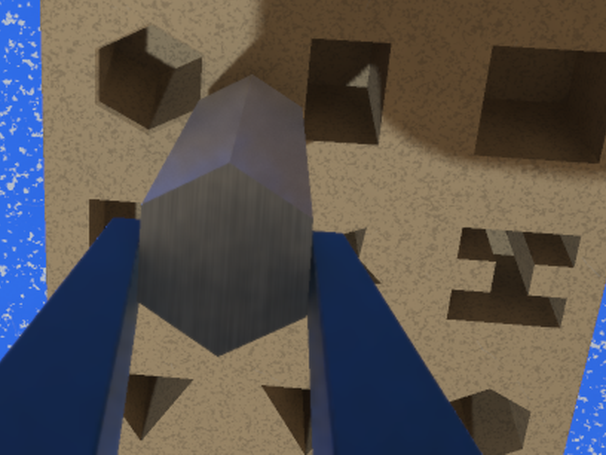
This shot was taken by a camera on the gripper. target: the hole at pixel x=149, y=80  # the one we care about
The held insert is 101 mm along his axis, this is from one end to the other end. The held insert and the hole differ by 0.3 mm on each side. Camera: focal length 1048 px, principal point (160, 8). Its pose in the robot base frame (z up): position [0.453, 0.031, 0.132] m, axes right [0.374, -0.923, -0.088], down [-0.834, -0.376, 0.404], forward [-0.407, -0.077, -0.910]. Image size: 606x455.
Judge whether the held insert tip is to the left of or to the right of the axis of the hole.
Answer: right
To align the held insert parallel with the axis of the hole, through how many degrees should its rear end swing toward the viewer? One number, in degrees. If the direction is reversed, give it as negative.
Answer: -20
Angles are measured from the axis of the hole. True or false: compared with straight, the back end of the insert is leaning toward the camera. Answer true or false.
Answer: true
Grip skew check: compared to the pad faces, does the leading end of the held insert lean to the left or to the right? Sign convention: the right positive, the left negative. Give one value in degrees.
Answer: 2
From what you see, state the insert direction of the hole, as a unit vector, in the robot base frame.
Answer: [0.00, 0.00, -1.00]
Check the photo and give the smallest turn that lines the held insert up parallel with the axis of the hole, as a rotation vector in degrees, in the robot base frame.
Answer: [10, -18, 0]
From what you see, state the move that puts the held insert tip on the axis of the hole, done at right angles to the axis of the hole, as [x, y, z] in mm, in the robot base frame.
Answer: [-1.3, 25.8, 0.0]
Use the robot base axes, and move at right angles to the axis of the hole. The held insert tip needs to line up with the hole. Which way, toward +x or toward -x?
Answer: -x
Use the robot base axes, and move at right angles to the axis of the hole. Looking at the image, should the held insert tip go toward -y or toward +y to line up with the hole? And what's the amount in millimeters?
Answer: +y, 25.8 mm
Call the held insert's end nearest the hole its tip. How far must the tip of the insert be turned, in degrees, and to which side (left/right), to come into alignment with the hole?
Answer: 4 degrees, left
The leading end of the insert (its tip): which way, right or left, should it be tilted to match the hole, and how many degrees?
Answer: Left, 4°
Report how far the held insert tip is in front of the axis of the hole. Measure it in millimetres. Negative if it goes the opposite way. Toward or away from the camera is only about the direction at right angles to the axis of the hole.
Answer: -6.4
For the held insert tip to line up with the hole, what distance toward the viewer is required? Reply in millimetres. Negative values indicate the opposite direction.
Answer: 6.4
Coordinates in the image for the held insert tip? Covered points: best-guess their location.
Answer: (248, 133)
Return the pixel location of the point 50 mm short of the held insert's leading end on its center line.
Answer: (239, 180)
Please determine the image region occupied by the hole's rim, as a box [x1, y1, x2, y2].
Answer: [98, 29, 201, 128]
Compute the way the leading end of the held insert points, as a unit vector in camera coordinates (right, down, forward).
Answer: [0.12, -0.06, 0.99]
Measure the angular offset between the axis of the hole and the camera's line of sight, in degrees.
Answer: 28°
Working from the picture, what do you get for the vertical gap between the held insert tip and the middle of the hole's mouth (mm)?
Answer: 8.6 mm
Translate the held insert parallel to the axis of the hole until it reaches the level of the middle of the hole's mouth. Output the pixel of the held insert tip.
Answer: (248, 115)
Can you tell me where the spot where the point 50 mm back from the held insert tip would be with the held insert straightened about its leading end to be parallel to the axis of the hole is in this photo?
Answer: (245, 265)
